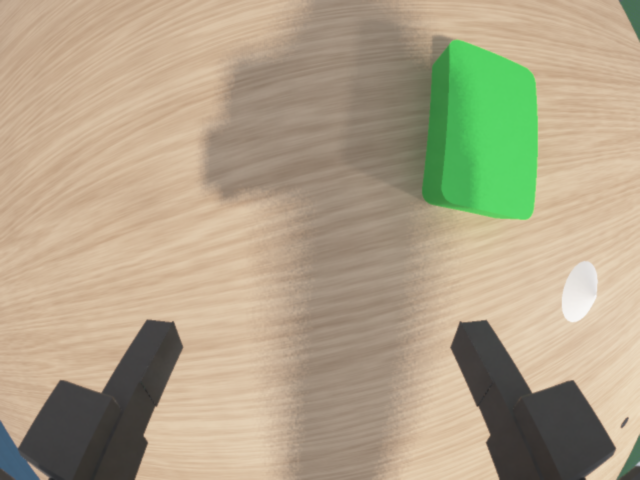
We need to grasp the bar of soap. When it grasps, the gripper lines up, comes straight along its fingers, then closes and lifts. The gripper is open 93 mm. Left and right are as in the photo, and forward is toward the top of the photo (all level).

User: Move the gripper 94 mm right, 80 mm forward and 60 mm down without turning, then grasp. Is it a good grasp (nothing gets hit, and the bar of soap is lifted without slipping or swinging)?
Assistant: Yes.
